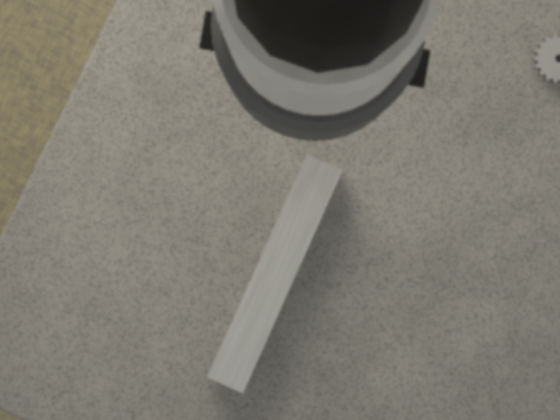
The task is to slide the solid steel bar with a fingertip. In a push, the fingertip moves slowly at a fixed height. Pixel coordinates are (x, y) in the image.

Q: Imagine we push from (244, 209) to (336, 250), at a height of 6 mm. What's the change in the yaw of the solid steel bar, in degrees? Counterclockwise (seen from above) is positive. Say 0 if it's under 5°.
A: -36
